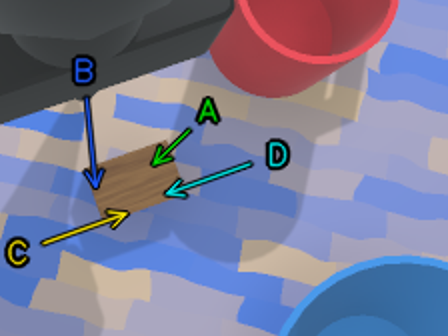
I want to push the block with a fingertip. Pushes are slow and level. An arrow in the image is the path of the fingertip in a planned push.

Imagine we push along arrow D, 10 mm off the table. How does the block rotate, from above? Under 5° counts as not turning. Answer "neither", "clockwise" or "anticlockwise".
clockwise
